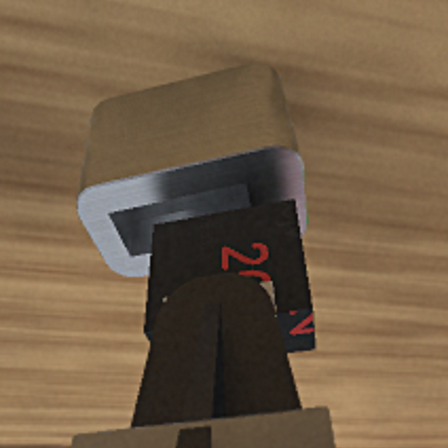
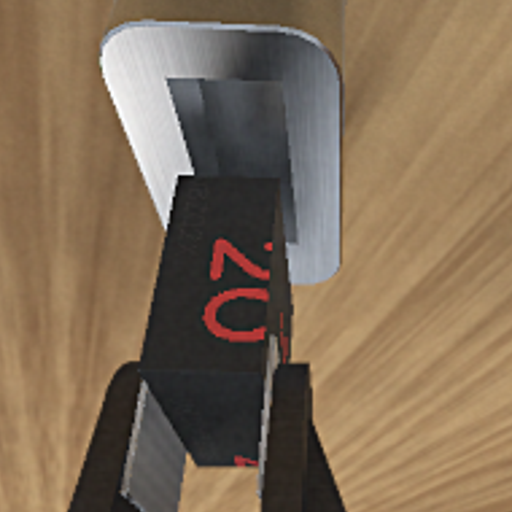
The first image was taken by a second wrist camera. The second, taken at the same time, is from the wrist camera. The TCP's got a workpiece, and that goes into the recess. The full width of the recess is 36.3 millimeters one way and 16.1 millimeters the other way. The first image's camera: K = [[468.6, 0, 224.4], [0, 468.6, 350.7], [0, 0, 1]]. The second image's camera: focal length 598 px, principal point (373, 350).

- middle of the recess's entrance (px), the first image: (184, 222)
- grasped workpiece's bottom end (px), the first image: (228, 234)
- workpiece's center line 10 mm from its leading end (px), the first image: (229, 262)
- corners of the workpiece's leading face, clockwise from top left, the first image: (153, 223), (294, 198), (299, 244), (171, 265)
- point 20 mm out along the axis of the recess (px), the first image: (185, 277)
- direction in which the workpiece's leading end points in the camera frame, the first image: [-0.02, -0.83, 0.56]
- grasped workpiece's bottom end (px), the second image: (244, 251)
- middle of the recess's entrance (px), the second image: (243, 174)
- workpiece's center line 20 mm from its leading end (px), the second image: (232, 348)
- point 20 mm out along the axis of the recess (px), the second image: (230, 274)
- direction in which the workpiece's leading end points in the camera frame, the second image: [-0.02, -0.87, 0.50]
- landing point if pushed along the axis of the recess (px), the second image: (247, 219)
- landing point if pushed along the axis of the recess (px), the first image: (226, 216)

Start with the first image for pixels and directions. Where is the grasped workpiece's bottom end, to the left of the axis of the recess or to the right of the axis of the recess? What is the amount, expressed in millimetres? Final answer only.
11 mm right

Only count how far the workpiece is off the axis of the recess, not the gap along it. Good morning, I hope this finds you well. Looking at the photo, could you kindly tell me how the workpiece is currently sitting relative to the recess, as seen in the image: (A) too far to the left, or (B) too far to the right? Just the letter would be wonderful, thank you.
B

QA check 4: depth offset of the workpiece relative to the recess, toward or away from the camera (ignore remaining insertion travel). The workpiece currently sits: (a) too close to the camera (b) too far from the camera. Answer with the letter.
a

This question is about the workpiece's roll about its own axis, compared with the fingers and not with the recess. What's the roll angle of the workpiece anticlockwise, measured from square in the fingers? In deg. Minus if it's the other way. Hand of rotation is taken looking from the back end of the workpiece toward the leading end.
0

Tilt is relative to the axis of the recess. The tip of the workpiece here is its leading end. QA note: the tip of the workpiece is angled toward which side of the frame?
Right

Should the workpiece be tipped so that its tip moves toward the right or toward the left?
Its tip should move toward the left.

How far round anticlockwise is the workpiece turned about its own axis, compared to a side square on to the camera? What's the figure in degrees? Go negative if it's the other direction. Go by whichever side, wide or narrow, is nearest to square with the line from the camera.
+9

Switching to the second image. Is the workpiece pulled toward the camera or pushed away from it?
pushed

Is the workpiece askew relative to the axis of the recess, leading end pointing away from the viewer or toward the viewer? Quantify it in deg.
3° away
